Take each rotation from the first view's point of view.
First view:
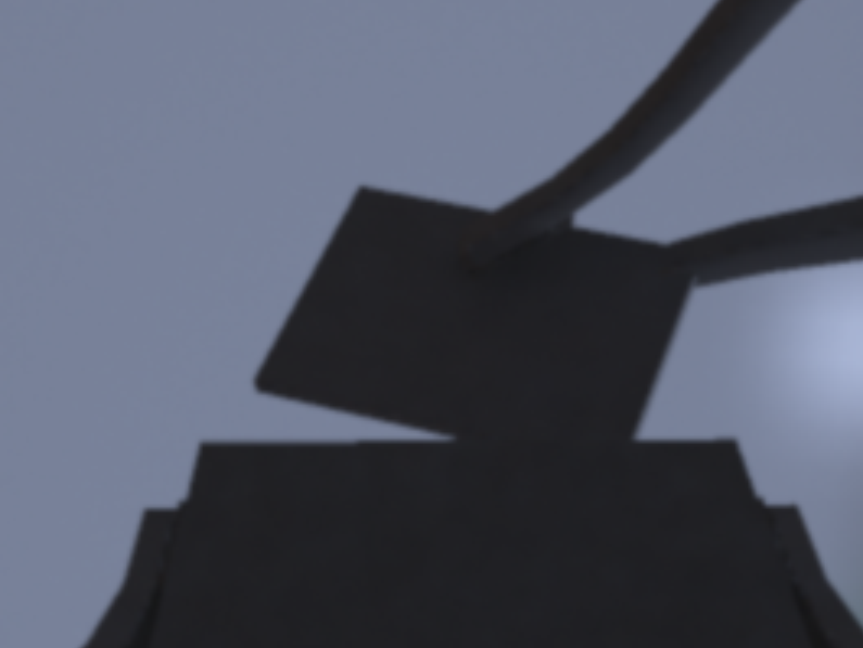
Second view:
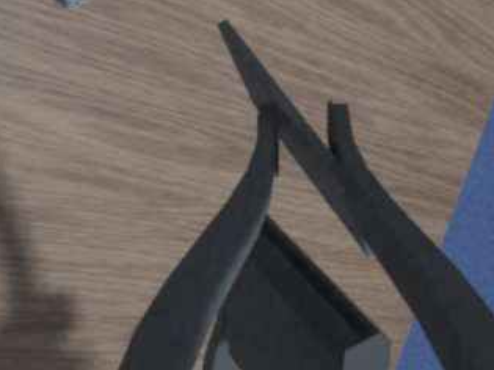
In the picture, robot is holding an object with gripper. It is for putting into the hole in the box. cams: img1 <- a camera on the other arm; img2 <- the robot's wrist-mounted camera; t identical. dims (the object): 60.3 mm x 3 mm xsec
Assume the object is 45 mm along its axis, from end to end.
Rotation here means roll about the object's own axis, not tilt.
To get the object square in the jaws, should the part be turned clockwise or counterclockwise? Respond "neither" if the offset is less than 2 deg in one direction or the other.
counterclockwise
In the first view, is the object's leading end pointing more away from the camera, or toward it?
toward
